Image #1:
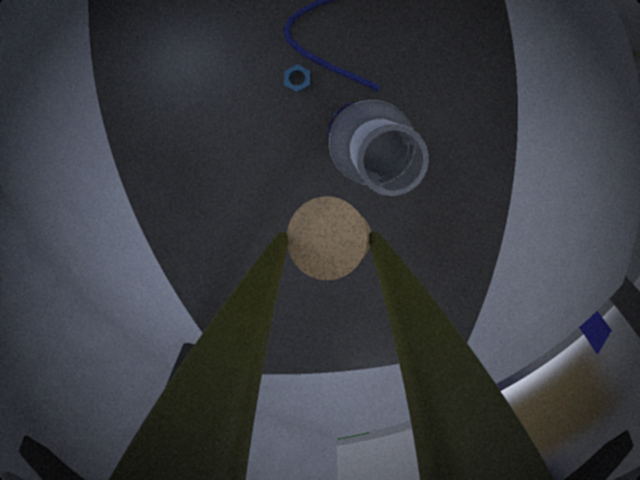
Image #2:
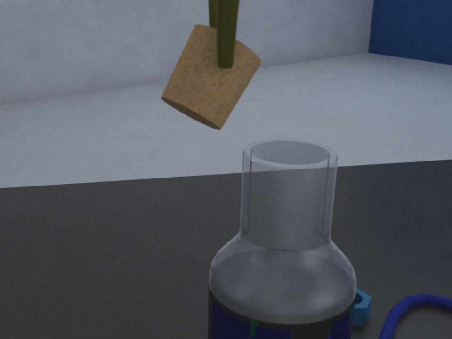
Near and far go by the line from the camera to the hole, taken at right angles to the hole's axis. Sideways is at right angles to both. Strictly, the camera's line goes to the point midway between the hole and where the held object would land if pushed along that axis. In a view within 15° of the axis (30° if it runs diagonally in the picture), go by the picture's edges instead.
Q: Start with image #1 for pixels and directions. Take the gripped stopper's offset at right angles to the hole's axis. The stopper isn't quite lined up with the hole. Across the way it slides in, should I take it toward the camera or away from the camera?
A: toward
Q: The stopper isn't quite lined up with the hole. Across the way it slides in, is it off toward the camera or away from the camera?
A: away
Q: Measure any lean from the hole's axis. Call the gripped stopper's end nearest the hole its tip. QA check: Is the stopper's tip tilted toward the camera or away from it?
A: The tip is tilted 34° away from the camera.
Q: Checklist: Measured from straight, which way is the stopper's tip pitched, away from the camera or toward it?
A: The tip is pitched 34° away from the camera.
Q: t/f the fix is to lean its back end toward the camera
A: false
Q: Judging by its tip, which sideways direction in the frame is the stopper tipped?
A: Right
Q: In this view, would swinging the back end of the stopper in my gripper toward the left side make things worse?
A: Yes
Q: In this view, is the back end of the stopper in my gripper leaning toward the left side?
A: Yes
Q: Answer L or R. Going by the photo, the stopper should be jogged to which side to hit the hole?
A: R
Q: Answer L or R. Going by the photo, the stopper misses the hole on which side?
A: L
